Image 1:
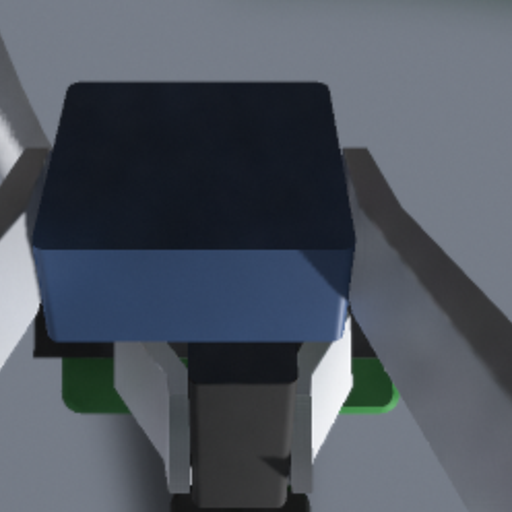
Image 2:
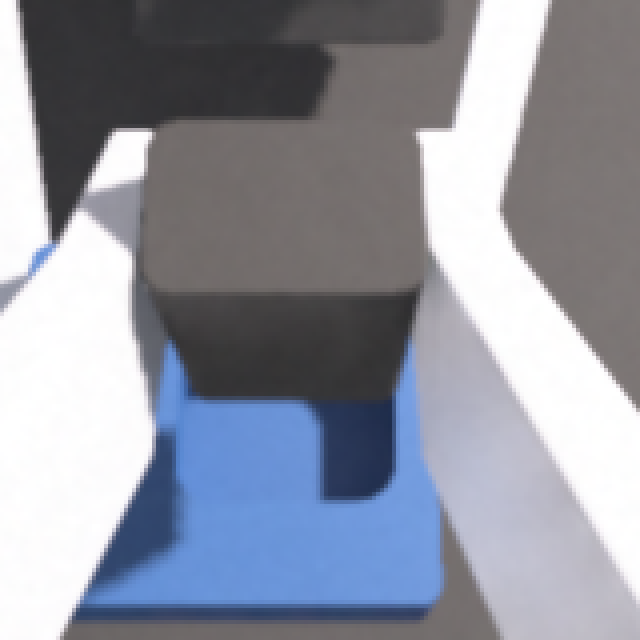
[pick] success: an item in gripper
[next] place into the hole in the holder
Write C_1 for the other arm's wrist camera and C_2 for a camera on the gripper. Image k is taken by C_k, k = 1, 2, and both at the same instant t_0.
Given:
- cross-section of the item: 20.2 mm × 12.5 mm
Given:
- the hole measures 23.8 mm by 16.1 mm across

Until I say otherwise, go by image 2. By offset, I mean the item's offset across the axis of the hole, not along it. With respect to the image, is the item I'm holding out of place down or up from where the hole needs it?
up

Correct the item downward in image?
Yes

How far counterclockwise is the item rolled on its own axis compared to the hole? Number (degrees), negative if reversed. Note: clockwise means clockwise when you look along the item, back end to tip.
0

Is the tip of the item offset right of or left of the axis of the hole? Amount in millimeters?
1 mm right

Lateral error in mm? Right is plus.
1 mm

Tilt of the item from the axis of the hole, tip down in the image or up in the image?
up

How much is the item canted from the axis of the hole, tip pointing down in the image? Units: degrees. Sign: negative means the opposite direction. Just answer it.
-2
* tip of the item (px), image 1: [242, 352]
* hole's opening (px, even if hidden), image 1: [236, 242]
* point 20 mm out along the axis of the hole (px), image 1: [234, 316]
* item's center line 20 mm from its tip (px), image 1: [240, 411]
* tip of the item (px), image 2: [294, 334]
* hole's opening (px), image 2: [286, 422]
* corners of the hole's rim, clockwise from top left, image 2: [179, 346], [394, 346], [397, 501], [173, 501]
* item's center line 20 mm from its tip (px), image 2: [290, 288]
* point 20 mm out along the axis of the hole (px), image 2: [281, 384]
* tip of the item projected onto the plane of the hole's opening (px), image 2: [299, 389]
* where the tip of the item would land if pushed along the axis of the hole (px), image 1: [244, 258]

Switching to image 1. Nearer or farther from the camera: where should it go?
farther

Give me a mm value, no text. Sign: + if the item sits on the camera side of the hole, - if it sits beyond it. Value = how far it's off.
3
